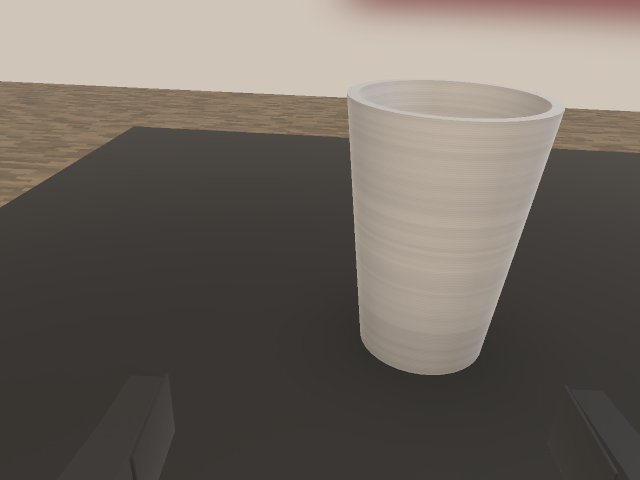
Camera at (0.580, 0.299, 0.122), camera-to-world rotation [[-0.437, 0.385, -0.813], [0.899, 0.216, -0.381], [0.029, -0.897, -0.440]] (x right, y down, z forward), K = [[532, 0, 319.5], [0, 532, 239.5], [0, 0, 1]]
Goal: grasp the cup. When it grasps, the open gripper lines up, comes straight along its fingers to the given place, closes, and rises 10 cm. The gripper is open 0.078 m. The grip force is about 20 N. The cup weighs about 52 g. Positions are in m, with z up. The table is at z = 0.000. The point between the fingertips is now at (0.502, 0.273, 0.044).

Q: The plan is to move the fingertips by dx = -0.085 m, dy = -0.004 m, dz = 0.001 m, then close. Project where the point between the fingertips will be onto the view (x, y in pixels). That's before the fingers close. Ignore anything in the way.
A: (448, 239)

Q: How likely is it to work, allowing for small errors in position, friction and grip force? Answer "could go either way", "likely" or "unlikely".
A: likely

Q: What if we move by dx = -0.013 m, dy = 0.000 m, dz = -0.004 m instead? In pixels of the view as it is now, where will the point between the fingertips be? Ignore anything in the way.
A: (382, 386)

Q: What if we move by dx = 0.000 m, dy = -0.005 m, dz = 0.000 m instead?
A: (339, 399)

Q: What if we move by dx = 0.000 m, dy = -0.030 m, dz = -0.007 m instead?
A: (240, 389)

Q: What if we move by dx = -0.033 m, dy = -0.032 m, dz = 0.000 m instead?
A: (300, 292)

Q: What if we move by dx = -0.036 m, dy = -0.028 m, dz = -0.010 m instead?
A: (318, 321)

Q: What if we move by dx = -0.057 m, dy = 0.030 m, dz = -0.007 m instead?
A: (539, 331)
